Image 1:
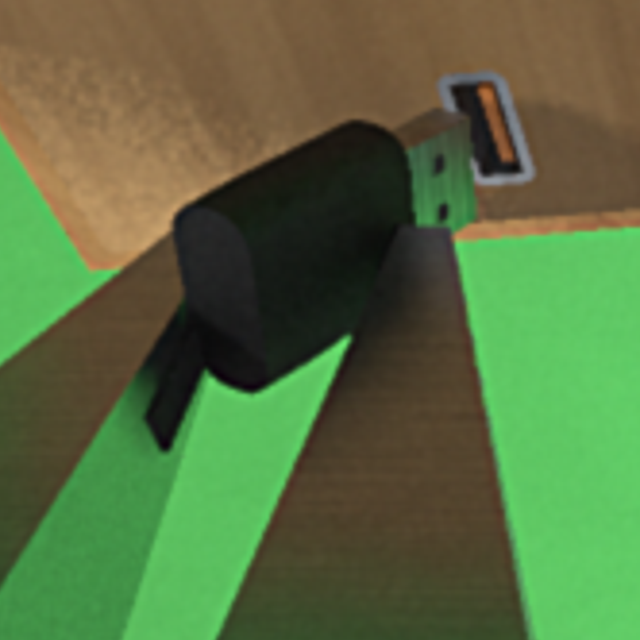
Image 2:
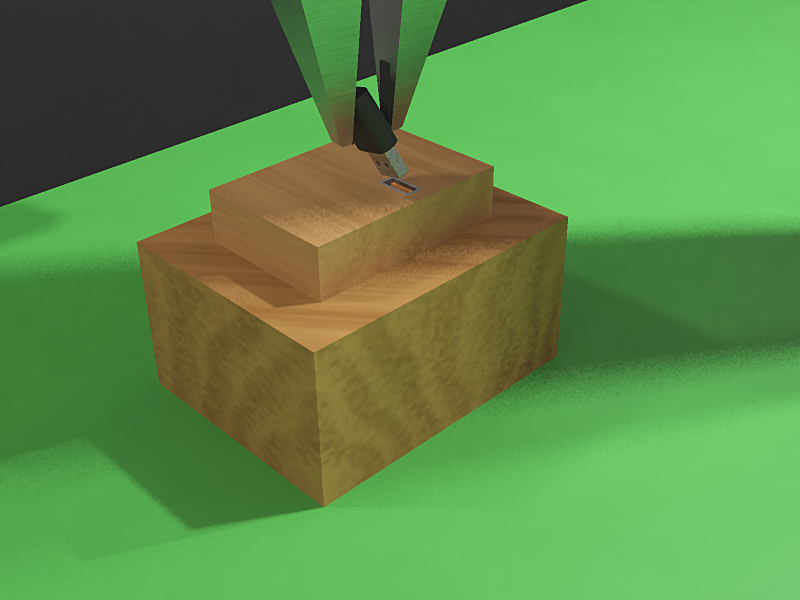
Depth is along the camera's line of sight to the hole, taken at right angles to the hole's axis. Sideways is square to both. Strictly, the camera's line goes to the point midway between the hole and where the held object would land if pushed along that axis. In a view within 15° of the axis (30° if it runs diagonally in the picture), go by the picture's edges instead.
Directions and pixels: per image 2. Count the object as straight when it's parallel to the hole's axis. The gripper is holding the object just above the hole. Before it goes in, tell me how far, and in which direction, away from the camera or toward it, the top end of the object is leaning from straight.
3 degrees, toward the camera
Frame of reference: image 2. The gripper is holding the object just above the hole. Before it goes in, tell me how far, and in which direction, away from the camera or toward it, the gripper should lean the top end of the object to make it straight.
3 degrees, away from the camera
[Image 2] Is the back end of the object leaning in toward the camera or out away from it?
toward
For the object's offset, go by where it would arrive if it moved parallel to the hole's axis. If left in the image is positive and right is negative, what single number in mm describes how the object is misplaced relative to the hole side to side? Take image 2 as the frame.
+1.7 mm
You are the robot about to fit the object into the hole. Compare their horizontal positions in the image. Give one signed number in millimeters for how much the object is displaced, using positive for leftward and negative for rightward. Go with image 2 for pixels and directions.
+1.7 mm
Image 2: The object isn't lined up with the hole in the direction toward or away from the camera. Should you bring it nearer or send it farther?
Farther
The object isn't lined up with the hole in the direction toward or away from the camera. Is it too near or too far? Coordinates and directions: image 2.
Too near
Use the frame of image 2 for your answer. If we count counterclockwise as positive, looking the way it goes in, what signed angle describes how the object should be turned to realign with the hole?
6°
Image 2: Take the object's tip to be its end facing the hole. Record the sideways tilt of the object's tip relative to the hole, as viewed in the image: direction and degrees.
Right, 27°
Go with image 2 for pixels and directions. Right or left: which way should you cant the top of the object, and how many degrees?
Right, 27 degrees
